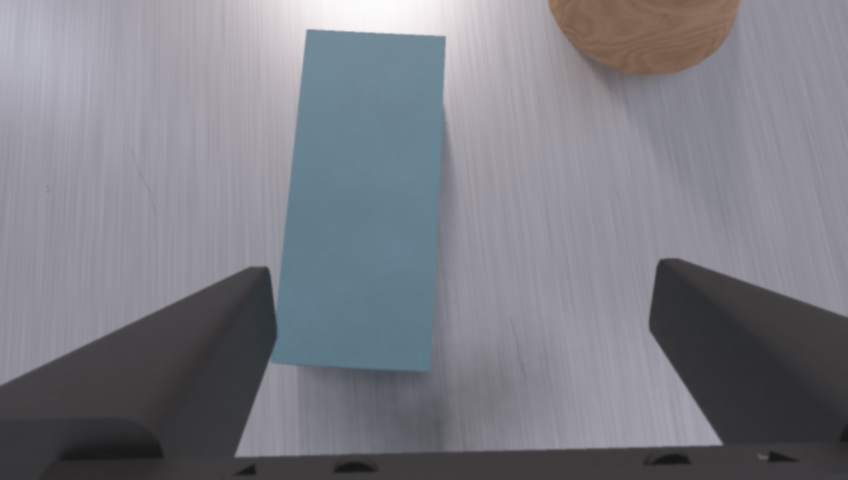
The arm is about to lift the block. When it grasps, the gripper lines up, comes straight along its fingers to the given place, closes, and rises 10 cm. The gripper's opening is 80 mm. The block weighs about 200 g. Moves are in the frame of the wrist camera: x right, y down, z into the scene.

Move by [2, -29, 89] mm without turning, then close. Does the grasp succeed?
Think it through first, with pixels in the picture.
Open fingertips: [341, 196] and [563, 192]
Their height above the table: 19 mm
Way in: a finger hits the block at [320, 253].
Answer: No.

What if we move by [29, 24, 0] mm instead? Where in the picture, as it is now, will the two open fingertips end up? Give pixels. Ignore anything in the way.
[412, 416] and [789, 407]

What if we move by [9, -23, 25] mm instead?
[336, 199] and [651, 193]

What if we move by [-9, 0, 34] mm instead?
[271, 288] and [568, 282]

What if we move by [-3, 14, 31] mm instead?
[291, 341] and [594, 335]

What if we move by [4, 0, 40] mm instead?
[325, 286] and [611, 281]

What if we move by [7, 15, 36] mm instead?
[333, 343] and [626, 337]

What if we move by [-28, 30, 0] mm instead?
[140, 443] and [520, 434]

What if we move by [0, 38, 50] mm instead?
[318, 412] and [588, 406]
